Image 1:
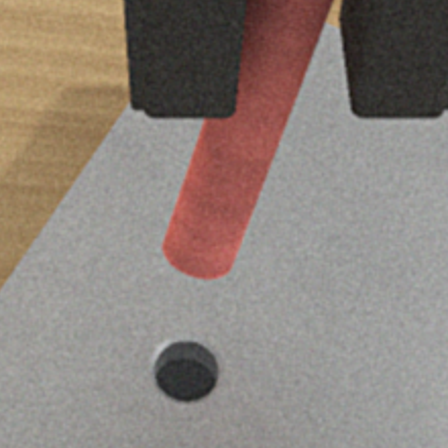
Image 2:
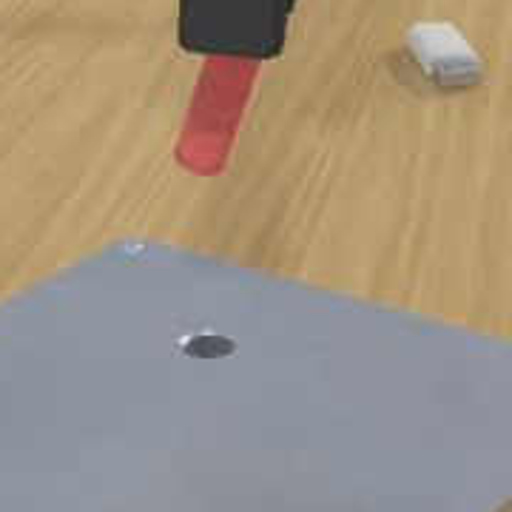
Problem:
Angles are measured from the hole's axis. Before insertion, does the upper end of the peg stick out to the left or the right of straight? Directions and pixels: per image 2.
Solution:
right
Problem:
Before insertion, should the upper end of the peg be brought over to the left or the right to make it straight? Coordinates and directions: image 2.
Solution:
left
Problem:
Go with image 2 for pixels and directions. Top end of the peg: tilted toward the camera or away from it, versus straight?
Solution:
Toward
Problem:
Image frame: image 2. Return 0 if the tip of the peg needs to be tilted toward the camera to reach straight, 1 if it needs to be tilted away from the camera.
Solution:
0
